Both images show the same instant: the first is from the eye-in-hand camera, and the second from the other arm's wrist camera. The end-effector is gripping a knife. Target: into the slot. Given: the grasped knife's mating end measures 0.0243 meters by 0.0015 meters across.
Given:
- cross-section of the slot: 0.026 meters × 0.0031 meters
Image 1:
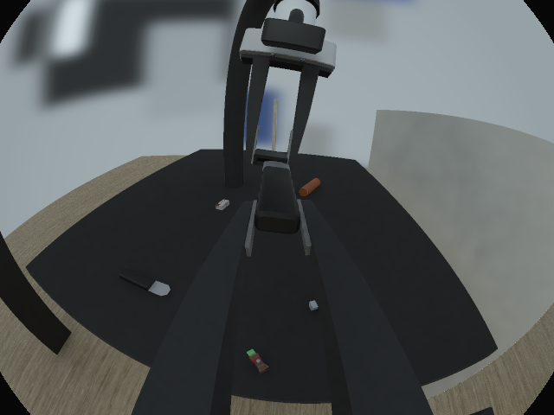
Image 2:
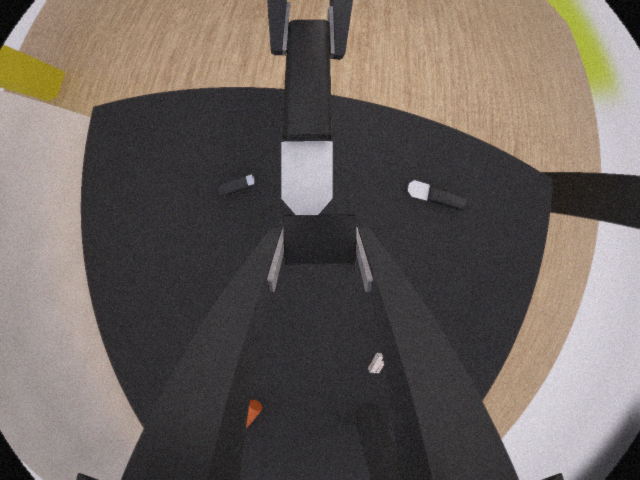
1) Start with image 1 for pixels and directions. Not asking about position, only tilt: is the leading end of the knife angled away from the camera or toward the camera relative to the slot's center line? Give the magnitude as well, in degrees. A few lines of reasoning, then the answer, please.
Leading end at (276, 161)
50 mm back along its center line: (276, 179)
If it were straight, that would be at (276, 179)
The difference has a component of 0.0 px away from the camera
At about 1.2 px/mm, that's 0.0 / 1.2 = 0.0 mm
Its rear end leans asin(0.0 / 50) = 0° that way
So: 0 degrees
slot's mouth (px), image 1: (270, 161)
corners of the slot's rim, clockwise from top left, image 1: (257, 158), (283, 162), (282, 165), (257, 161)
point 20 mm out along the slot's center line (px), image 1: (269, 167)
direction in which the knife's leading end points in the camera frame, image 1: [-0.01, -0.48, 0.88]
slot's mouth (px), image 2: (320, 215)
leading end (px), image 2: (306, 214)
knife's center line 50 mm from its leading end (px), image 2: (307, 114)
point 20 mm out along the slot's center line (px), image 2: (320, 173)
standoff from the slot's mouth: 0.1 mm
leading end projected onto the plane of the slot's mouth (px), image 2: (306, 215)
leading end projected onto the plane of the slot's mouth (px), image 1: (276, 161)
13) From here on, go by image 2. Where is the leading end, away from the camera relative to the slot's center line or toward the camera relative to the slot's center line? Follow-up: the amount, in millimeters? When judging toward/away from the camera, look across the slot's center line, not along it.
toward, 0.8 mm
